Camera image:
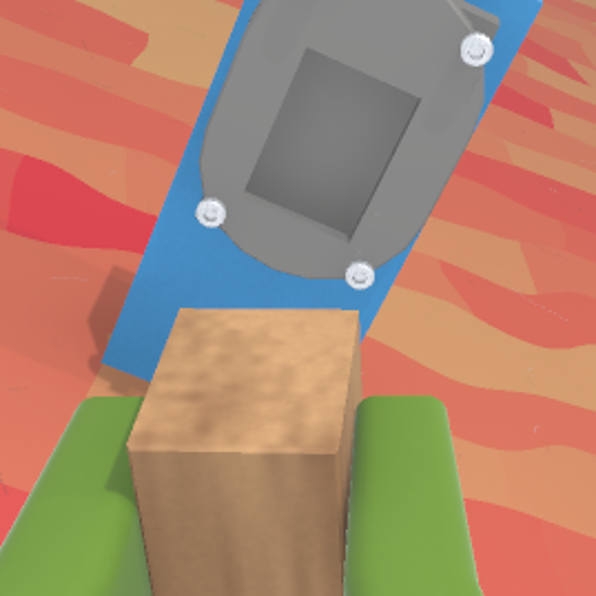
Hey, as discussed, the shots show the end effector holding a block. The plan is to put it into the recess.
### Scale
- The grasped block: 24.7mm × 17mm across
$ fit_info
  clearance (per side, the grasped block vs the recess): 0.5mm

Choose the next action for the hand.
Twist the block 26° clockwise, as seen from its tail end. Then push it straight in.
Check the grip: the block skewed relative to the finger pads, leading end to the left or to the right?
Right
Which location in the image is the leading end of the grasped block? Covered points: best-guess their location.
(278, 414)
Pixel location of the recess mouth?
(328, 149)
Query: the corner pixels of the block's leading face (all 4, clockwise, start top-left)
(180, 306), (359, 308), (366, 512), (206, 509)
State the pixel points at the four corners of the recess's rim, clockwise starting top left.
(306, 46), (421, 99), (349, 243), (241, 197)
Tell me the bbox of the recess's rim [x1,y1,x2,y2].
[241, 46, 421, 243]
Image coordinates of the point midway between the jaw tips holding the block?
(265, 467)
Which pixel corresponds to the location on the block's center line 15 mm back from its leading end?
(256, 511)
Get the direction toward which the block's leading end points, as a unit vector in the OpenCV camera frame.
[0.08, -0.54, 0.84]
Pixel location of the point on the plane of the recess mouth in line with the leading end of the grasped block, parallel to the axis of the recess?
(329, 148)
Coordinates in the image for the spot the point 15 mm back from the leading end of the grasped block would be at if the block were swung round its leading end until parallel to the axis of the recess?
(259, 511)
